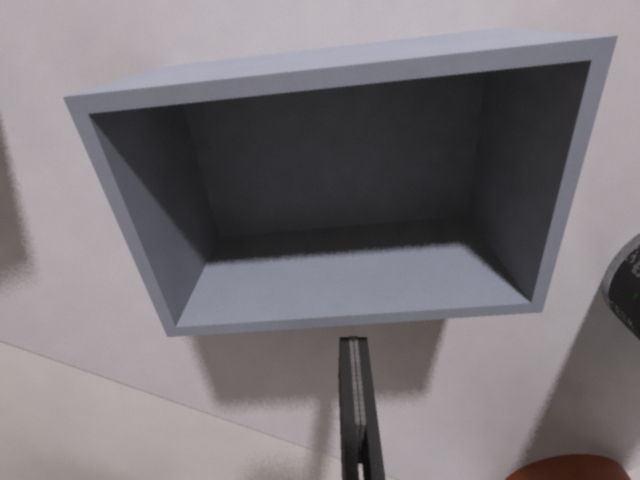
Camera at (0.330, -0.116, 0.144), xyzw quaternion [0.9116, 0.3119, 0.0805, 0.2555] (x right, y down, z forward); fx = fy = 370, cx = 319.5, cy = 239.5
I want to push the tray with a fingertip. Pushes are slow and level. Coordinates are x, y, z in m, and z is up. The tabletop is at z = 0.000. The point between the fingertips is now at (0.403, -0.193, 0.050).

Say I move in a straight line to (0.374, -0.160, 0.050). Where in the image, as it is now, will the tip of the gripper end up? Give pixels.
(347, 254)

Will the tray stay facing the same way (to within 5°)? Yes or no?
Yes
